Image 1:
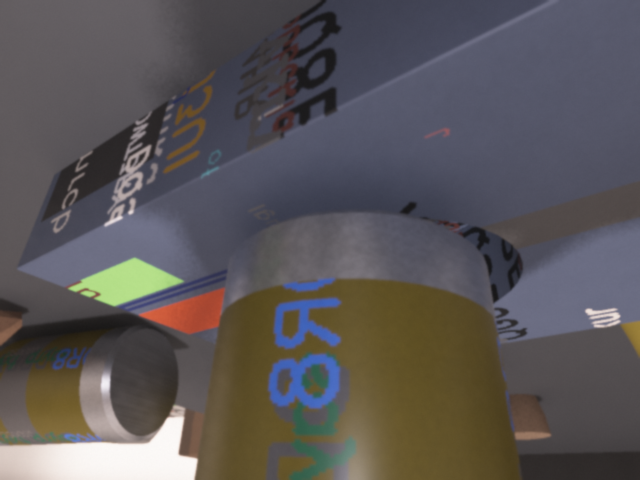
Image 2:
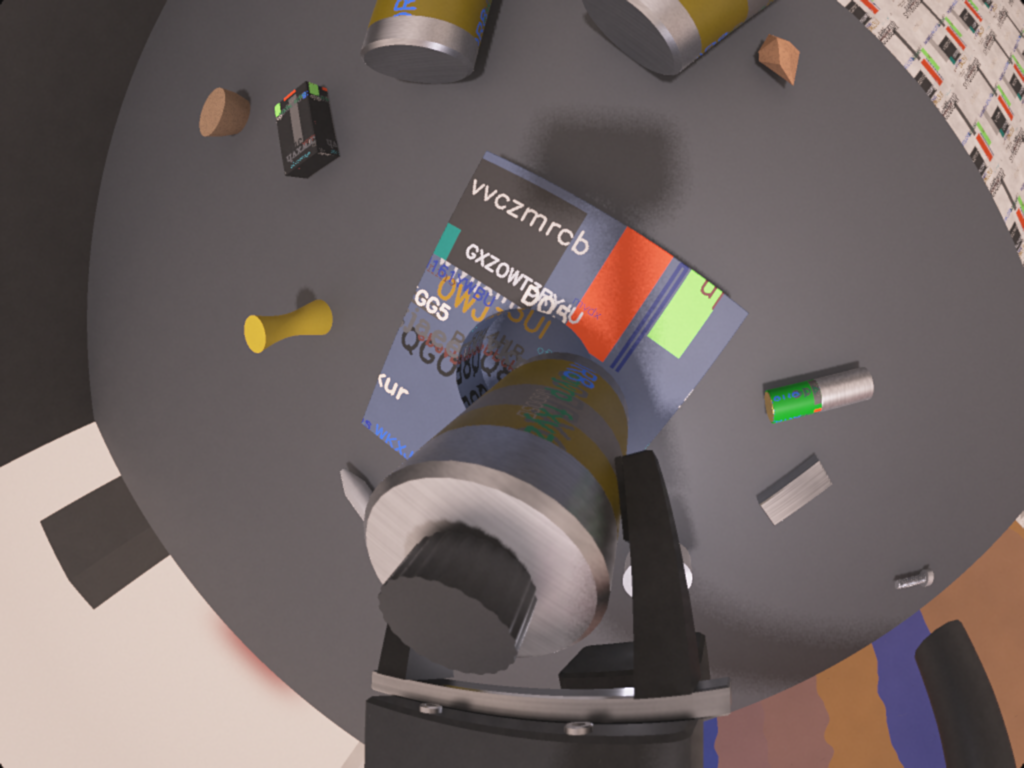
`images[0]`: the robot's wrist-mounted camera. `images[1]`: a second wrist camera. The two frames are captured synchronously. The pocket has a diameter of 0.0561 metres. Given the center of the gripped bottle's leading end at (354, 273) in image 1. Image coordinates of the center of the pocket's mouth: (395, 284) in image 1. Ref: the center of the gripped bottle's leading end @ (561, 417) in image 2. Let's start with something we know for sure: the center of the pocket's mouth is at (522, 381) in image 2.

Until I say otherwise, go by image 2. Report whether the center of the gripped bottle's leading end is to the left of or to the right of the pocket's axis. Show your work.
Leading end at (561, 417), pocket at (522, 381)
Gap along the axis ≈ 5.5 mm
Pushed straight in, it lands at (564, 411)
Its miss has a component of 42.7 px to the right
Scale that way ≈ 2.57 px/mm
Offset = 42.7 / 2.57 = 16.6 mm
Answer: right
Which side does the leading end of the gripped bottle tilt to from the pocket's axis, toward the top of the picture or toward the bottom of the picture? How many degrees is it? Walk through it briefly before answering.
Leading end at (561, 417)
50 mm back along its center line: (525, 486)
If it were straight, that would be at (521, 489)
The difference has a component of 2.9 px toward the top of the picture
At about 3.25 px/mm, that's 2.9 / 3.25 = 0.9 mm
Its rear end leans asin(0.9 / 50) = 1° that way, so its leading end points toward the bottom of the picture
Answer: 1 deg down
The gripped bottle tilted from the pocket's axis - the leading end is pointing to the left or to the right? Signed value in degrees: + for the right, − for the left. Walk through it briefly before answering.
Leading end at (561, 417)
50 mm back along its center line: (525, 486)
If it were straight, that would be at (521, 489)
The difference has a component of 3.5 px to the right
At about 3.82 px/mm, that's 3.5 / 3.82 = 0.9 mm
Its rear end leans asin(0.9 / 50) = 1° that way, so its leading end points to the left
Answer: -1
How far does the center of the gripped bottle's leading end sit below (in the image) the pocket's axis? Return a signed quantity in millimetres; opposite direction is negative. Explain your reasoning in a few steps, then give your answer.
Leading end at (561, 417), pocket at (522, 381)
Gap along the axis ≈ 5.5 mm
Pushed straight in, it lands at (564, 411)
Its miss has a component of 25.2 px toward the bottom of the picture
Scale that way ≈ 2.48 px/mm
Offset = 25.2 / 2.48 = 10.2 mm
Answer: +10.2
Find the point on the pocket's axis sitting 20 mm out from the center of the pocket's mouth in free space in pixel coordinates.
(505, 399)
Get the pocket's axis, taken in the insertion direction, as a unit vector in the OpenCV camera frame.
[0.31, -0.29, 0.90]
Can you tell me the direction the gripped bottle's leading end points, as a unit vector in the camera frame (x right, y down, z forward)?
[0.30, -0.28, 0.91]
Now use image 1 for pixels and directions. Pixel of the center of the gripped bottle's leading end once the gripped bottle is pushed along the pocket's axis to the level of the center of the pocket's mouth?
(354, 249)
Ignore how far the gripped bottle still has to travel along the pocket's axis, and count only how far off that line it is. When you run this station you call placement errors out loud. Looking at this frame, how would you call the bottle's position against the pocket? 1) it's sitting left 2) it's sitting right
1
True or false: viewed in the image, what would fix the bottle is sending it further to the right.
True
